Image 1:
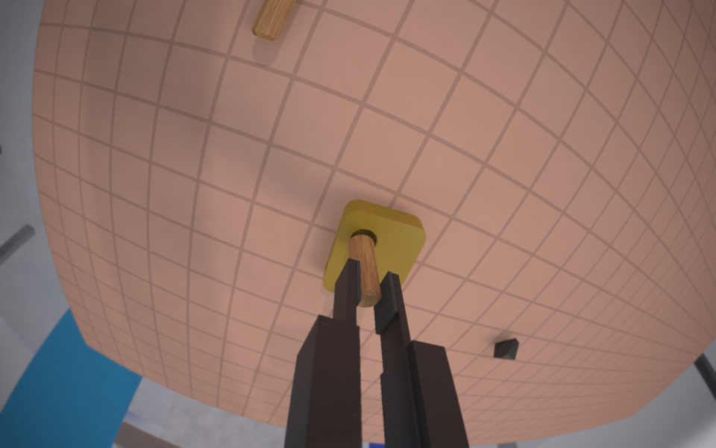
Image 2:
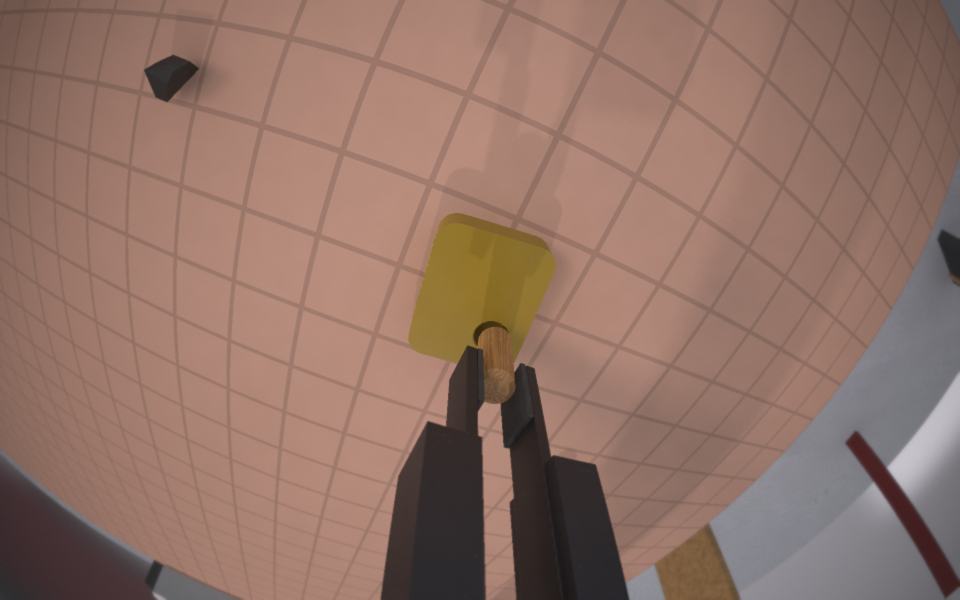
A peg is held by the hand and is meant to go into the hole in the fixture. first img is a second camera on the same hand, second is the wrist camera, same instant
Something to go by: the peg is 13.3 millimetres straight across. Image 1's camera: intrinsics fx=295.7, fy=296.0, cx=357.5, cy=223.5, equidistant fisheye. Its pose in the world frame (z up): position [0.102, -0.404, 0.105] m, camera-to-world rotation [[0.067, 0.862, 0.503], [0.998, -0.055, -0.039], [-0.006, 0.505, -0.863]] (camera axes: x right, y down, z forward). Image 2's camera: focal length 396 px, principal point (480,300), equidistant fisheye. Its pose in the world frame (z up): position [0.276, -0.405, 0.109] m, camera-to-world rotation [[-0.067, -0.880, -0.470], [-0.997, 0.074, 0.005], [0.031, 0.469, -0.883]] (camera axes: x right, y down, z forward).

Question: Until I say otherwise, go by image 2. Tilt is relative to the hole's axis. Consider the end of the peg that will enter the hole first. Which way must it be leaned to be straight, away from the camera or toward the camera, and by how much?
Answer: Toward the camera, 10°
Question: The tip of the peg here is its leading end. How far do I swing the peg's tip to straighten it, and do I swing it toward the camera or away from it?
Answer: 10°, toward the camera
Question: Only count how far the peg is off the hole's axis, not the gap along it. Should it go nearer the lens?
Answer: Yes
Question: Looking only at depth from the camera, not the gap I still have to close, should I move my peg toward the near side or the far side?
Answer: Toward the near side.
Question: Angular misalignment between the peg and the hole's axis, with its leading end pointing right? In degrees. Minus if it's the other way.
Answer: 3
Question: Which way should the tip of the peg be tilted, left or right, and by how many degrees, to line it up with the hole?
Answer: Left, 3 degrees
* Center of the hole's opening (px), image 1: (363,240)
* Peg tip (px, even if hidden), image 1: (360,241)
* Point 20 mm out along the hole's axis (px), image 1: (364,264)
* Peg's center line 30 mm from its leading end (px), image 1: (365,287)
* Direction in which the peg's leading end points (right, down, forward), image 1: [-0.06, -0.64, 0.77]
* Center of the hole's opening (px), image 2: (490,336)
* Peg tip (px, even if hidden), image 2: (495,340)
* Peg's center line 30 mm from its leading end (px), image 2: (494,377)
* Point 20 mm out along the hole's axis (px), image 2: (493,367)
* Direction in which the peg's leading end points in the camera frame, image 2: [0.04, -0.32, 0.95]
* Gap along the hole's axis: 2 mm
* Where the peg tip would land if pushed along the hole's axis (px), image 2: (494,337)
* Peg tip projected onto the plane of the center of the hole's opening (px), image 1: (360,239)
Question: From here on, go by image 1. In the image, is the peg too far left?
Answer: Yes
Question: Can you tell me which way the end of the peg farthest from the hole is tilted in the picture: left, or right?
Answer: Right
